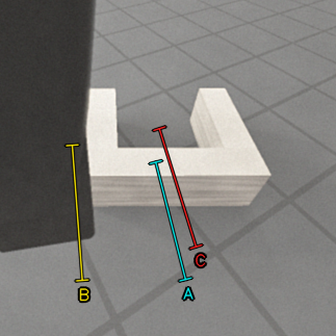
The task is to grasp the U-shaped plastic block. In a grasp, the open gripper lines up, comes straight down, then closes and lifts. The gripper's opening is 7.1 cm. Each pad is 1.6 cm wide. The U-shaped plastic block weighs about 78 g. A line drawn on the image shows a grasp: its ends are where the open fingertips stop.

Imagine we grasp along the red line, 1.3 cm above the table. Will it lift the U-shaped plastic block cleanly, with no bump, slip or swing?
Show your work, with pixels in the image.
Open fingertips: (159, 128) and (196, 246)
Way in: clear.
The fingers overlap it by 1.6 cm from their tips.
Width at the pads: 1.7 cm
Once gripped, the pads press on it head-on.
Weight: about 78 g
Center of mass: (163, 151), 1.7 cm horizontally from the middle of where it's gripped
The pads can hold that.
Answer: Yes.
